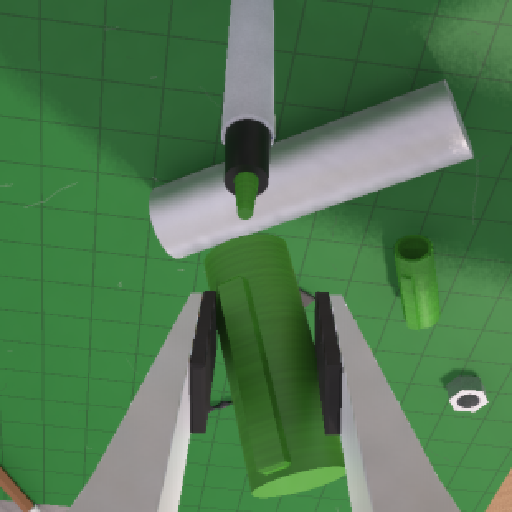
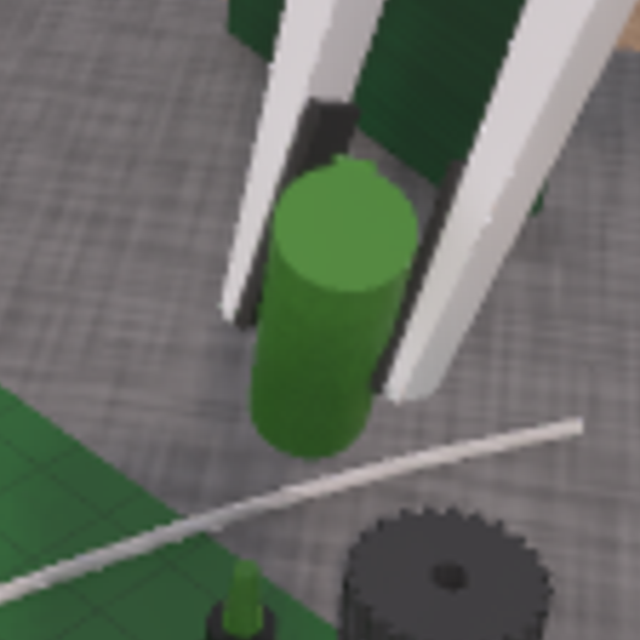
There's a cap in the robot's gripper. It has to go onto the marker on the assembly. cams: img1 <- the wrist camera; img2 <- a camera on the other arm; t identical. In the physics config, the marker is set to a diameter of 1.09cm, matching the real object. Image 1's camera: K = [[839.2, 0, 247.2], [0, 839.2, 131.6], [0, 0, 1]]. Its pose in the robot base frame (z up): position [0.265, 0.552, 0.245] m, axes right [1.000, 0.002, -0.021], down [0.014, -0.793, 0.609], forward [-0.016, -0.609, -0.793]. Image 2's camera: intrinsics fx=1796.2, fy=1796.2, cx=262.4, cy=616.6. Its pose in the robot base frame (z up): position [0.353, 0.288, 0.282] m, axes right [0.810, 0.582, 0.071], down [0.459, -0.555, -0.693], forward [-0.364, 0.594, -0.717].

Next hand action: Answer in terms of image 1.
Swing the cap's rear end 14 degrees left and 18 degrees to the near side, pivoting on its leading end. Shift the cap 0.010 m to the far side. Then push it straight on.
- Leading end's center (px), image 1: [245, 253]
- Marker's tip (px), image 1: [245, 214]
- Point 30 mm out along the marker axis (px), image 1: [241, 327]
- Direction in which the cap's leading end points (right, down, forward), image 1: [-0.21, -0.81, 0.55]
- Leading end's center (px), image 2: [308, 405]
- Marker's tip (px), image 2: [247, 567]
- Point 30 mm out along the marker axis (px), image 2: [263, 389]
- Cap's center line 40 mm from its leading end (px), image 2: [345, 228]
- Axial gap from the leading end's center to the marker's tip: 0.022 m
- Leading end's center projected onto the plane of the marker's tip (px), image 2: [294, 528]
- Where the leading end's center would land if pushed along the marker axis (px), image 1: [247, 177]
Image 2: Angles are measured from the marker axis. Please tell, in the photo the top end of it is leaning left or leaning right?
right
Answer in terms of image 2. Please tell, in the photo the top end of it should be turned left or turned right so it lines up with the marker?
left
